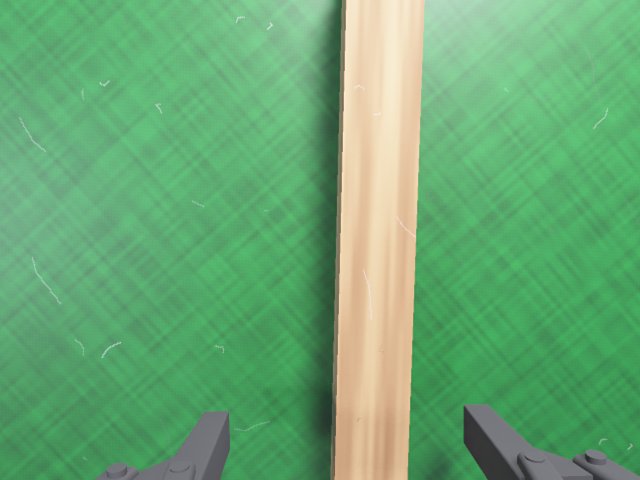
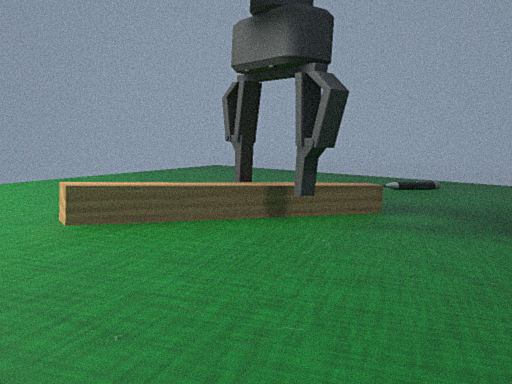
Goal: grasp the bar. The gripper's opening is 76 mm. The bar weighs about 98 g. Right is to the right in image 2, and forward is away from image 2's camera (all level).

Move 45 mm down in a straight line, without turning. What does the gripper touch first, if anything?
The table
